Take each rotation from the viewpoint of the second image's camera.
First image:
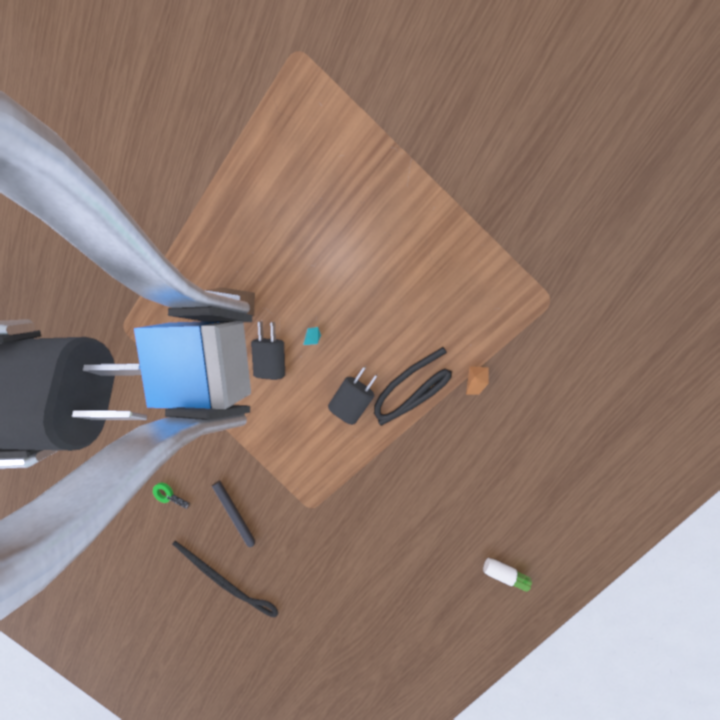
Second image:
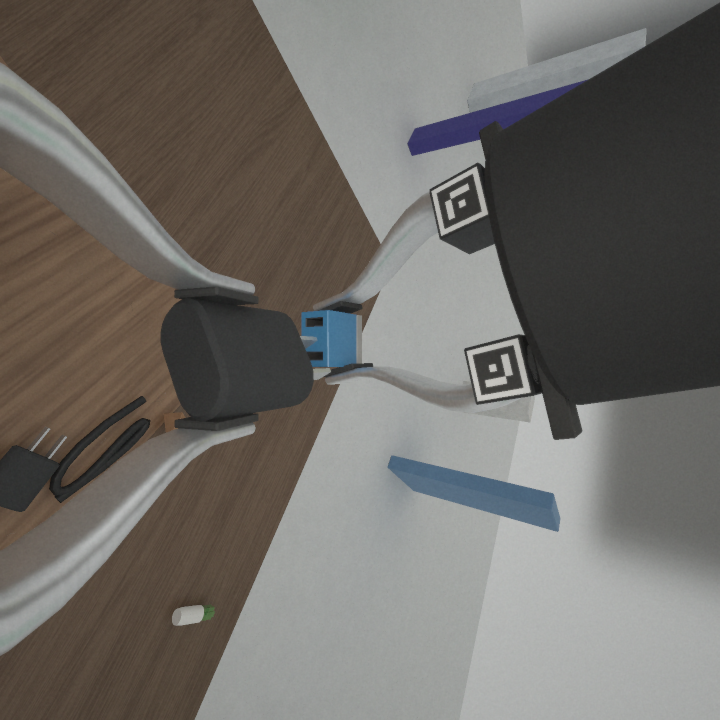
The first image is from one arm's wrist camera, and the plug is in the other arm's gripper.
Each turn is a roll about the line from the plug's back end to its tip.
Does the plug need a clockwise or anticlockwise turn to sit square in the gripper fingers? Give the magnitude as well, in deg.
Clockwise, 27 degrees
